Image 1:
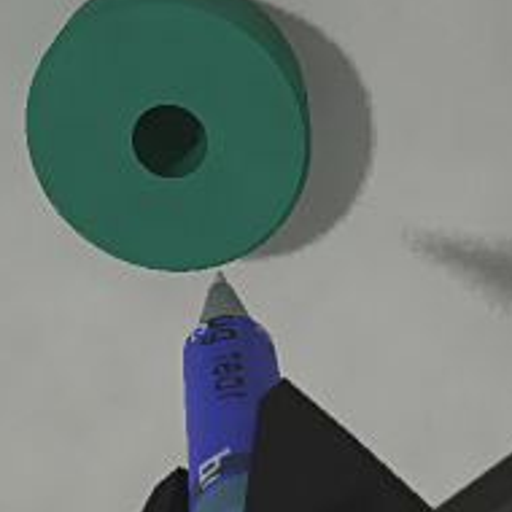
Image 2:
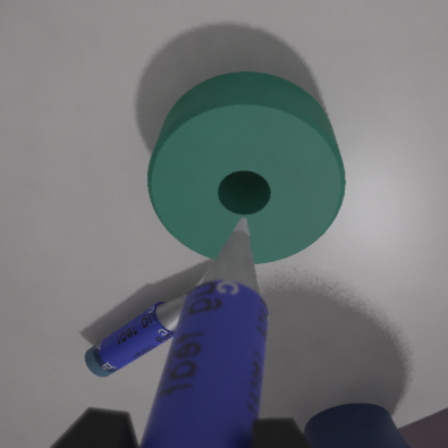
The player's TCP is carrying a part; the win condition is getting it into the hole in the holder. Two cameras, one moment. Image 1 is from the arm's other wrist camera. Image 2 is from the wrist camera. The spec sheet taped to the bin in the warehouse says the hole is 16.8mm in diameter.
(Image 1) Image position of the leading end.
(218, 274)

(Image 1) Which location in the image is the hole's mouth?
(169, 142)

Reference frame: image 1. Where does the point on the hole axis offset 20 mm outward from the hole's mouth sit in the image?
(162, 174)

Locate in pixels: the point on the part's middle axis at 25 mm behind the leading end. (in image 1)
(226, 334)

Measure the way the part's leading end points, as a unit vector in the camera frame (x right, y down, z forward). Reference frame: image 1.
[-0.15, -0.54, 0.83]

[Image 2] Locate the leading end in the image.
(243, 220)

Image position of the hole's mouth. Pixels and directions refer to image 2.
(244, 193)

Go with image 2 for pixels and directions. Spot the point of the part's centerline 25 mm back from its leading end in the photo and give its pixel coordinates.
(230, 286)

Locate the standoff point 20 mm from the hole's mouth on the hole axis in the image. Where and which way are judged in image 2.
(242, 230)

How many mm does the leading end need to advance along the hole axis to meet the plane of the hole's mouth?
40 mm

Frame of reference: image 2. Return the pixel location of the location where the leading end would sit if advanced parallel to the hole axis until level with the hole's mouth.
(246, 143)

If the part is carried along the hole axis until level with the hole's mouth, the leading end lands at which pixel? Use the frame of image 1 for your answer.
(225, 198)

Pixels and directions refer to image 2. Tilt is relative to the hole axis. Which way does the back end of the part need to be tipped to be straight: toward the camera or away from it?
The back end needs to be tipped away from the camera.

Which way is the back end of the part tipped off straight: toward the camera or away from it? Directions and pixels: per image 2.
The back end is tipped toward the camera.

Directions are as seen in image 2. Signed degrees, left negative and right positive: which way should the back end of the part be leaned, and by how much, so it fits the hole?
+5°

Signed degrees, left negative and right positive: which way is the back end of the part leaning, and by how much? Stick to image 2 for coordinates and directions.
-5°

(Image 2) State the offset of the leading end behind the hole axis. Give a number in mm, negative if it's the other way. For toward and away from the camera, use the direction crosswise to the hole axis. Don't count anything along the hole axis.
-18

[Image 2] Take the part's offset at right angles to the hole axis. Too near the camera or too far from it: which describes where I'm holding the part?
Too near the camera.

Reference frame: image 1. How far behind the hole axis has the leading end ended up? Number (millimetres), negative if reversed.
11

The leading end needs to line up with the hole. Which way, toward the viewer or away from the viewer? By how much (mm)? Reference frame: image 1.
11 mm toward
